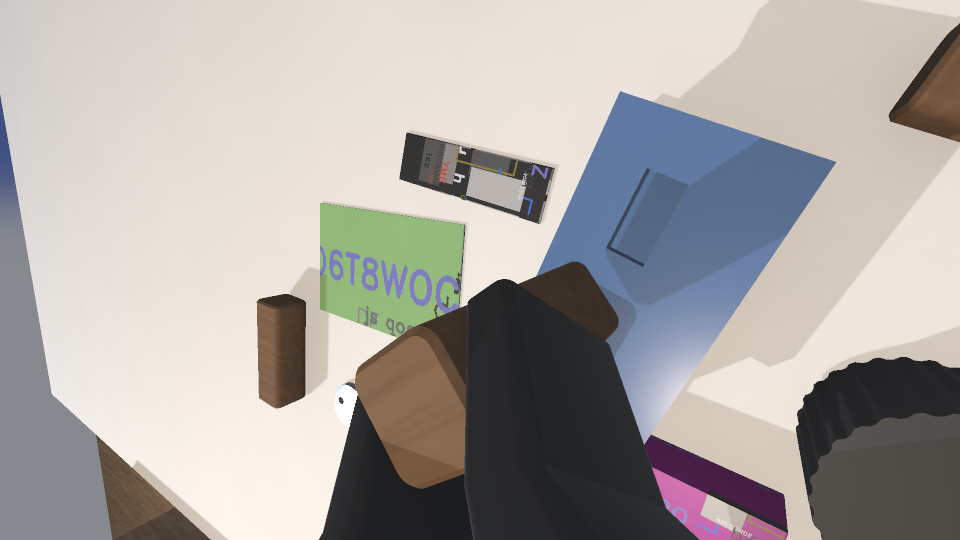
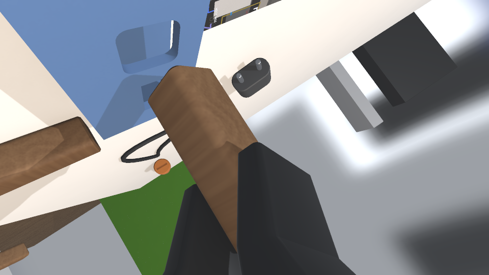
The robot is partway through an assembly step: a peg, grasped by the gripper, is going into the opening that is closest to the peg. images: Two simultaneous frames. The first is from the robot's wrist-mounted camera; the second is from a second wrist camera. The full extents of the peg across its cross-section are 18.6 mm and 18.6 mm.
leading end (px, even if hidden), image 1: [570, 308]
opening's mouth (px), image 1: [590, 319]
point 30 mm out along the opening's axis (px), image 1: [542, 354]
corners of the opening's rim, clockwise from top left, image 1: [574, 270], [642, 308], [606, 369], [546, 329]
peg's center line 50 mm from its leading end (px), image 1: [442, 394]
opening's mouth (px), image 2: [151, 49]
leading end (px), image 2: [179, 83]
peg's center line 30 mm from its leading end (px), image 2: [227, 160]
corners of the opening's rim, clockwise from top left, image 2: [112, 33], [181, 18], [177, 59], [124, 76]
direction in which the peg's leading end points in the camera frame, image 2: [-0.54, -0.84, 0.12]
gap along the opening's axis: 11.8 mm
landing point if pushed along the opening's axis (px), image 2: [161, 55]
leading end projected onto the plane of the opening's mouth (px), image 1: [587, 298]
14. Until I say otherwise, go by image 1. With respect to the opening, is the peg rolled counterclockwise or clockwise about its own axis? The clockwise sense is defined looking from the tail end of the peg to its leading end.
clockwise
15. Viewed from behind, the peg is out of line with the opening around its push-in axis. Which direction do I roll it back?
Counterclockwise
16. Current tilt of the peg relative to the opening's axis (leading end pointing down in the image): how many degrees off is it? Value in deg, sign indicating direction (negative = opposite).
-2
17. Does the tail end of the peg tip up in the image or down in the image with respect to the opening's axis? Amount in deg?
down, 2°
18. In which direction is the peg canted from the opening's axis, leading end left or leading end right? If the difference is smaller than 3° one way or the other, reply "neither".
neither
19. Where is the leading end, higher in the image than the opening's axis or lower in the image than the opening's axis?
higher
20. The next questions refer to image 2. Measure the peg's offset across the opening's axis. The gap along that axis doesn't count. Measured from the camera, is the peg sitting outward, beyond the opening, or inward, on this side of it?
Outward
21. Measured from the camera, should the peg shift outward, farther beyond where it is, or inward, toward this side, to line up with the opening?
Inward
